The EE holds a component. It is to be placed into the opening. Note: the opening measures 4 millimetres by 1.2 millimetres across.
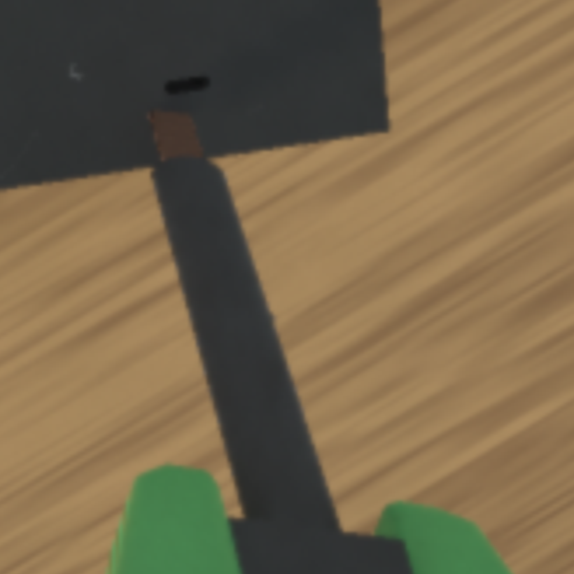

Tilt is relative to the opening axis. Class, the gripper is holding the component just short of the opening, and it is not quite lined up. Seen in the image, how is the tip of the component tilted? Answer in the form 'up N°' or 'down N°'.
up 19°

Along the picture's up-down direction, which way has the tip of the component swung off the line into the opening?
Upward

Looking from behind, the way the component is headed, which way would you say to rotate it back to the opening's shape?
Counterclockwise.

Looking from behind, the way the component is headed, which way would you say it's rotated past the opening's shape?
Clockwise.

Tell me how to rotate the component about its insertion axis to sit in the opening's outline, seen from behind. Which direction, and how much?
Counterclockwise, 12 degrees

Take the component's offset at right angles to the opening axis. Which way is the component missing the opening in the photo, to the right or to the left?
It's missing it to the left.

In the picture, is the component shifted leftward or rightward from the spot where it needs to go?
It's shifted leftward.

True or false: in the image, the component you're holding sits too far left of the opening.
True

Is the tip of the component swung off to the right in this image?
Yes.

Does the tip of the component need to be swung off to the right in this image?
No.

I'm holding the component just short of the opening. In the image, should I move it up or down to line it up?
up

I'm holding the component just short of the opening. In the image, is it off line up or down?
down
